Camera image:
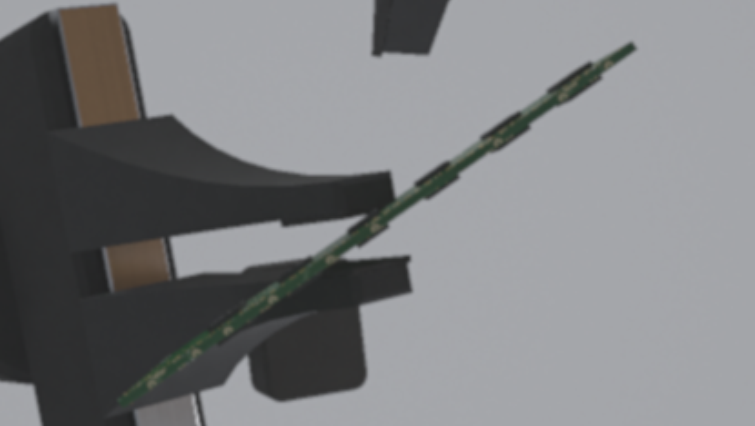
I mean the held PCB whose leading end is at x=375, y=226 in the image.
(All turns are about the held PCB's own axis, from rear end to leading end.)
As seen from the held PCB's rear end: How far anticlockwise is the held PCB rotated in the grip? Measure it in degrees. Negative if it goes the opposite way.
-24
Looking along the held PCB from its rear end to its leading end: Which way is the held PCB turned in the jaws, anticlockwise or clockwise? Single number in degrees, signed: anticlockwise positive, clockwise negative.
-24
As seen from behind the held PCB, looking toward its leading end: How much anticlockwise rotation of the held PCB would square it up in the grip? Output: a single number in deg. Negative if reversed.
24
